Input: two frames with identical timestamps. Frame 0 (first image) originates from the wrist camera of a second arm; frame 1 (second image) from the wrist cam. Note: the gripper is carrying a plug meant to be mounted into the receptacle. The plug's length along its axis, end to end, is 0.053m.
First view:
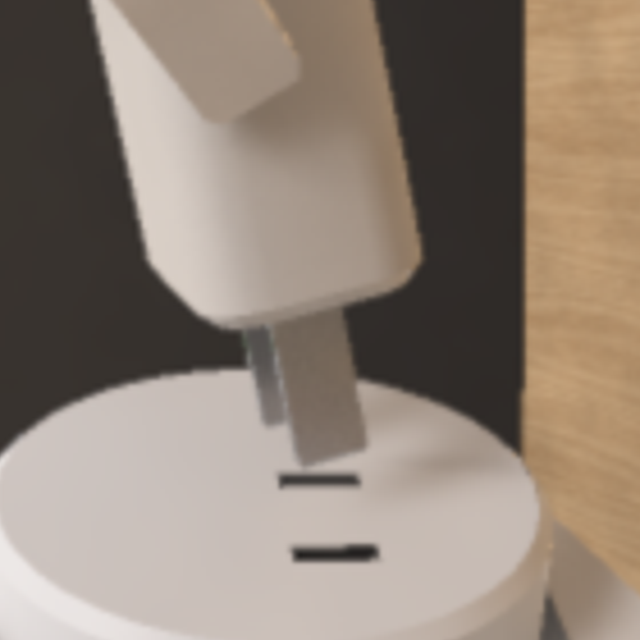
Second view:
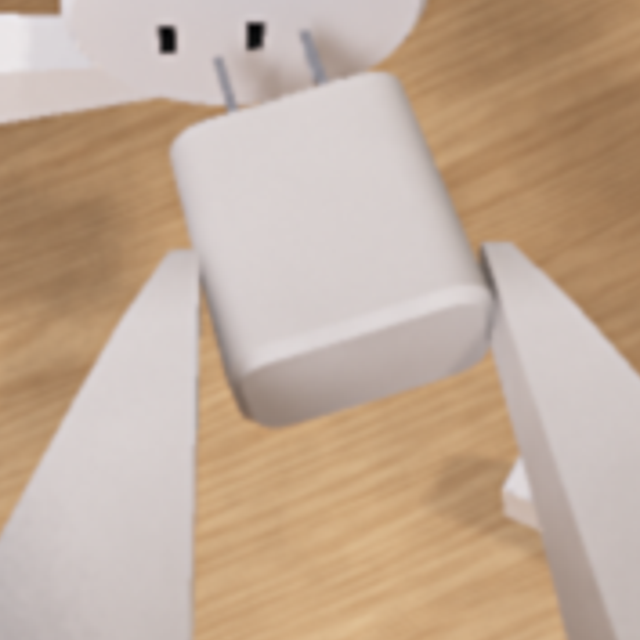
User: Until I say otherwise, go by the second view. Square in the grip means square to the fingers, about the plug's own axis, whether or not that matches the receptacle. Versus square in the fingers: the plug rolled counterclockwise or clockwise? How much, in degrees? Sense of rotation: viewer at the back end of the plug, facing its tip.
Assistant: 11° counterclockwise

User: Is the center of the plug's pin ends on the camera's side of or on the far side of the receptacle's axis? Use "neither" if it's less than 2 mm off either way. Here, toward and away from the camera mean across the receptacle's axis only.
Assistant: neither

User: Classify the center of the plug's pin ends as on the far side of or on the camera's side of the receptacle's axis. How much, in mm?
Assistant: 0.3 mm to the camera's side

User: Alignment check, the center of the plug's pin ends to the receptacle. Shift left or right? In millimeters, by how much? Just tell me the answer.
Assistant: 7.3 mm left

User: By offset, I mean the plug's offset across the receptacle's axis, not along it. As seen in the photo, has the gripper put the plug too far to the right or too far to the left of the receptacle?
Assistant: It has put it too far to the right.

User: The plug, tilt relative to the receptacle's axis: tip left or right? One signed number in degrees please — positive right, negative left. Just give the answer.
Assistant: -10

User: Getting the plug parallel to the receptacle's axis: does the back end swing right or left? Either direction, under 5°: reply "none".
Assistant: left

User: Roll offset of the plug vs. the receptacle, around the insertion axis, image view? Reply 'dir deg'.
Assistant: ccw 10

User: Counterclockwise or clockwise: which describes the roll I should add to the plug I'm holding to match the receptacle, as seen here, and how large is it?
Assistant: Clockwise, 10°.

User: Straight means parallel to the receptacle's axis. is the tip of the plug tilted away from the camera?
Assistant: yes

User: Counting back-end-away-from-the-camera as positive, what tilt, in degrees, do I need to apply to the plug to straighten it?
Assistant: 12 degrees
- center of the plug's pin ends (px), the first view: (313, 438)
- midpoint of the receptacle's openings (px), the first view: (327, 515)
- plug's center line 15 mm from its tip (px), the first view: (281, 281)
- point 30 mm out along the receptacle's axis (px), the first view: (345, 194)
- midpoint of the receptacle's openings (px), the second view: (211, 37)
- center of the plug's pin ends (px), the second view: (263, 56)
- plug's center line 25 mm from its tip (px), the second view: (308, 189)
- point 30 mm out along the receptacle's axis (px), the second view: (221, 227)
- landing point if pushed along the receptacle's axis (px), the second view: (261, 33)
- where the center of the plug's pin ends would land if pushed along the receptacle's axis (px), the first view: (311, 475)

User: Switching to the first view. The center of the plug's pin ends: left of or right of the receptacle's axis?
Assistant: left

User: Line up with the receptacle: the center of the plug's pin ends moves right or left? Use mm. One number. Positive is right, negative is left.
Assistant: 1.6
